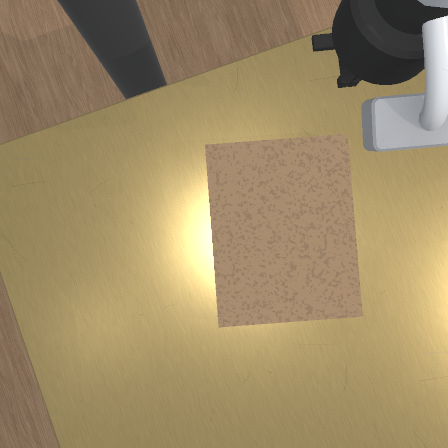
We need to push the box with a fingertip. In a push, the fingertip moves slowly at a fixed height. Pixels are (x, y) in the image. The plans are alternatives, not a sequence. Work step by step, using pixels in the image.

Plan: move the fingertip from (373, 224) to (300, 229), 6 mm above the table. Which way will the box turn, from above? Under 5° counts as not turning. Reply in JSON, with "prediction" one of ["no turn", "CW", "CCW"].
Center of mass: (281, 230)
The line of the push goes through the center of mass.
That leaves almost no lever to turn it.
Answer: {"prediction": "no turn"}

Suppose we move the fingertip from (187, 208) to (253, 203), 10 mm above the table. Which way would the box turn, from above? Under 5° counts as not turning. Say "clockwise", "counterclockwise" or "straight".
Center of mass: (281, 230)
Looking along the push, its line passes 30 mm left of the center of mass.
Pushing on the left turns it clockwise.
Answer: clockwise

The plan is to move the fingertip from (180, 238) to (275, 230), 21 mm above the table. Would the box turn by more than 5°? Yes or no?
Center of mass: (281, 230)
The line of the push goes through the center of mass.
That leaves almost no lever to turn it.
Answer: No

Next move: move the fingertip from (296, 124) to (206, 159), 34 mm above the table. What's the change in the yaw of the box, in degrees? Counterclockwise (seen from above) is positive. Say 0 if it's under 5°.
Center of mass: (281, 230)
Looking along the push, its line passes 94 mm right of the center of mass.
Pushing on the right turns it counterclockwise.
Answer: 10

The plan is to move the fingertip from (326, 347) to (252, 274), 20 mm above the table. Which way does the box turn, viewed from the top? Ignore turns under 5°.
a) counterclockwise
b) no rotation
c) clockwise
Center of mass: (281, 230)
Looking along the push, its line passes 53 mm left of the center of mass.
Pushing on the left turns it clockwise.
Answer: c

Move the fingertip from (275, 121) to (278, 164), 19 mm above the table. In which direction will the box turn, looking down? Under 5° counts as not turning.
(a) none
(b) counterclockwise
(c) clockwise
Center of mass: (281, 230)
Looking along the push, its line passes 2 mm left of the center of mass.
That leaves almost no lever to turn it.
Answer: a
